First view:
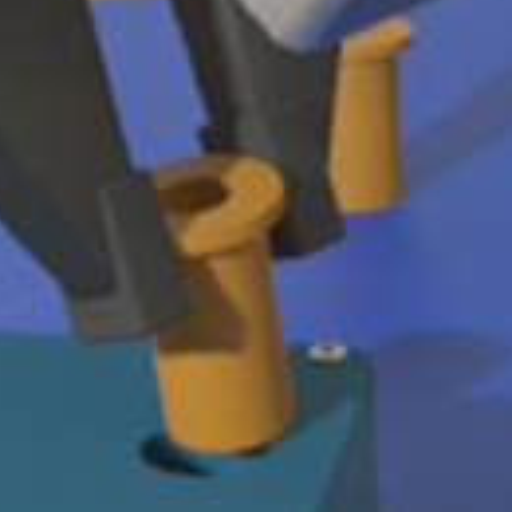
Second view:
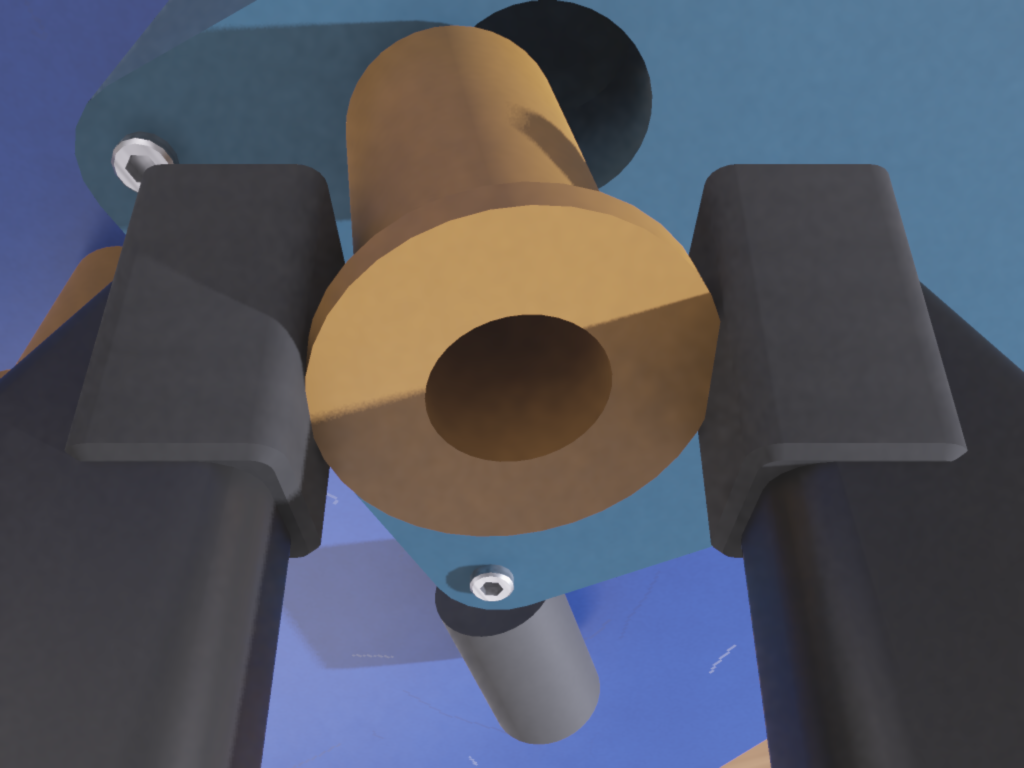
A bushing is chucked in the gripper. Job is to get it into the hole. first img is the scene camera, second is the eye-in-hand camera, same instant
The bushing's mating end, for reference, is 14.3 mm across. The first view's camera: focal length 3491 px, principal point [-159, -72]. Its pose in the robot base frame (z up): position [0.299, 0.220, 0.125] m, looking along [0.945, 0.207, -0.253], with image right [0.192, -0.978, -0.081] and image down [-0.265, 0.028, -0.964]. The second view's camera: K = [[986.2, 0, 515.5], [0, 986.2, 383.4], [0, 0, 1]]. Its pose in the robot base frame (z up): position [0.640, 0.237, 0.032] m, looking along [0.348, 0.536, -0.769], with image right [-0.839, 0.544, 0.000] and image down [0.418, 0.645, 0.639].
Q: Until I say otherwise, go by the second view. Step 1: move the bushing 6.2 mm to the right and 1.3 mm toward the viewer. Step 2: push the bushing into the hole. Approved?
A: Not yet. Swing the bushing's back end 9° to the left, pivoting on its tip. Then make that move, and slide it straight in.
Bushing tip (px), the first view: [230, 417]
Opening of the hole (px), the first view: [203, 449]
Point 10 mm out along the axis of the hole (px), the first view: [198, 364]
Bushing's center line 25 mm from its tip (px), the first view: [197, 219]
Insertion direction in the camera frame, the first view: [0.08, 0.96, 0.25]
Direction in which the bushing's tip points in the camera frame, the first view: [0.18, 0.91, 0.36]
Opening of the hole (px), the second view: [544, 108]
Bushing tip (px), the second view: [453, 131]
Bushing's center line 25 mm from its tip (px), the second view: [510, 354]
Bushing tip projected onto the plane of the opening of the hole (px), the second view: [454, 123]
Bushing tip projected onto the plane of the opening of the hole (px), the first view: [231, 428]
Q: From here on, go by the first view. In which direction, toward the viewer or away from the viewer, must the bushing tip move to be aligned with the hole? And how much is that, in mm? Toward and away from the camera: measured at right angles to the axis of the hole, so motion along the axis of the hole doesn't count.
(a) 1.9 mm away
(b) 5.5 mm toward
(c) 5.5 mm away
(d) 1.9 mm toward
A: b
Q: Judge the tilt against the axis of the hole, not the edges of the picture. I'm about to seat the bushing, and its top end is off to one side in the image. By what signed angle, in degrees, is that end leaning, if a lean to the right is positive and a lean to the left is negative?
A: -5°
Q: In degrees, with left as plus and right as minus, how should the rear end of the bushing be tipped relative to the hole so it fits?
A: -5°
